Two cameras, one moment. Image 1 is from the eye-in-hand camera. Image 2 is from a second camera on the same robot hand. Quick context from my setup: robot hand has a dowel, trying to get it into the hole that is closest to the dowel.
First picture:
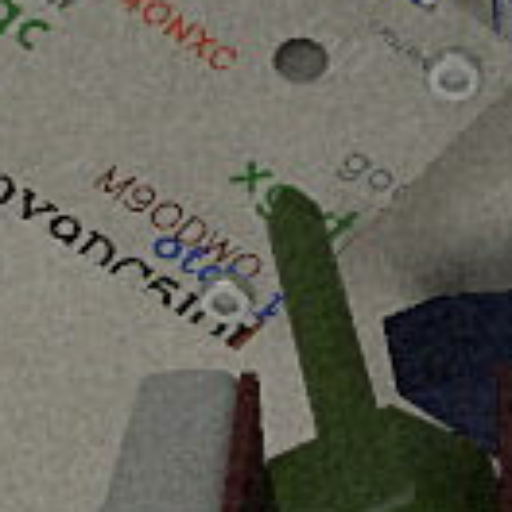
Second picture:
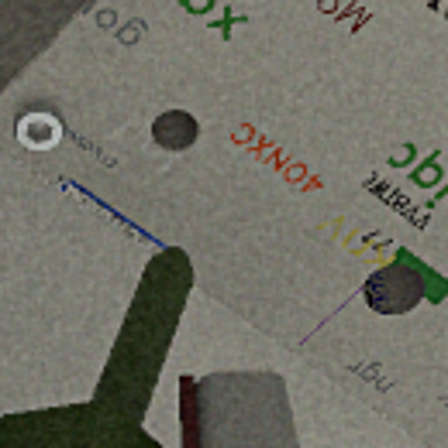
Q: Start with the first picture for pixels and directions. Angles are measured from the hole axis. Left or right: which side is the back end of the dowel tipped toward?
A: Right
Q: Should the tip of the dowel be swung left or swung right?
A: It should be swung right.
